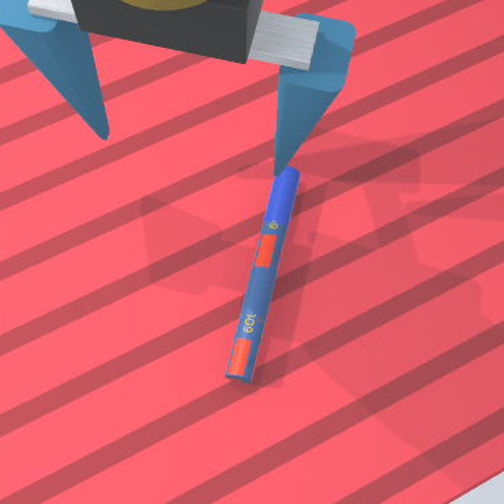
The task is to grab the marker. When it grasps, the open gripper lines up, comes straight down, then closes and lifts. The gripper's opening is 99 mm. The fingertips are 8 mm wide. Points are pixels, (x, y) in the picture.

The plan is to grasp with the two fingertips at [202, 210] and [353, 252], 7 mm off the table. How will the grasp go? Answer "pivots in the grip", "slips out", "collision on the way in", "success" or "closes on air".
success
